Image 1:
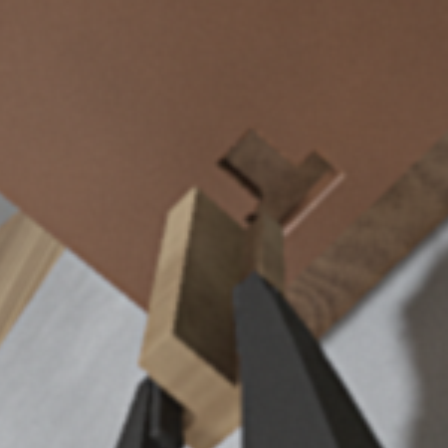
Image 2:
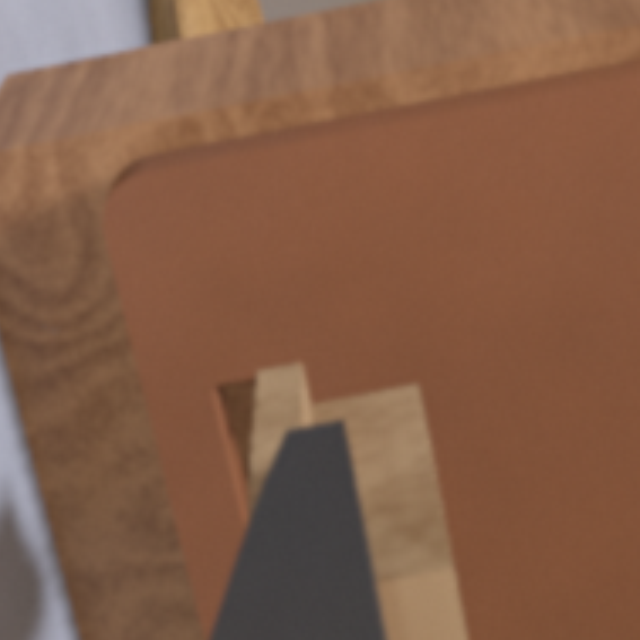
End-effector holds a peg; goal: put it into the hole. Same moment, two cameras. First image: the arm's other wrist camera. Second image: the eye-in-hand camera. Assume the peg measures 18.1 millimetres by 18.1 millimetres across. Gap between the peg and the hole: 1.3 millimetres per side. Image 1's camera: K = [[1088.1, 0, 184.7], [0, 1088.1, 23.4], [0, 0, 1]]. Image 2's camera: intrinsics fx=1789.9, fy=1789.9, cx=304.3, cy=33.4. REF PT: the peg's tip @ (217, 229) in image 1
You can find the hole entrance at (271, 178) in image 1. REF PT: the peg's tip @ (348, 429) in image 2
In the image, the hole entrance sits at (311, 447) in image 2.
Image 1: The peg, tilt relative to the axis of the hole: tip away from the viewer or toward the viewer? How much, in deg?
Toward, 2°
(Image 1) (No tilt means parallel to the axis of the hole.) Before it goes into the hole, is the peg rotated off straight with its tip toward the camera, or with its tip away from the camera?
It's rotated with its tip toward the camera.
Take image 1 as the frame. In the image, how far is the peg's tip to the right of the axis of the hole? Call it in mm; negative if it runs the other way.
-12
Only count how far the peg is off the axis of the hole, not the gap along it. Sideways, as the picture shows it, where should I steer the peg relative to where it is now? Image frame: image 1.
Further right
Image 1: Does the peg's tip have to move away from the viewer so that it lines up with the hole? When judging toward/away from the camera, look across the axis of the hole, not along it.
No
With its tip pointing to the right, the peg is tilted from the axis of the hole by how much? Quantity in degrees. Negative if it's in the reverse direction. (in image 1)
5
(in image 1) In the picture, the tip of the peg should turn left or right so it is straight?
left
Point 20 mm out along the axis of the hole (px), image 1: (280, 218)
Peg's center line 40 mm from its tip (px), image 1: (203, 350)
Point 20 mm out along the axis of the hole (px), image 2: (310, 526)
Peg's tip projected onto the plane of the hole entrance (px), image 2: (346, 364)
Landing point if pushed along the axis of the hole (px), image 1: (214, 192)
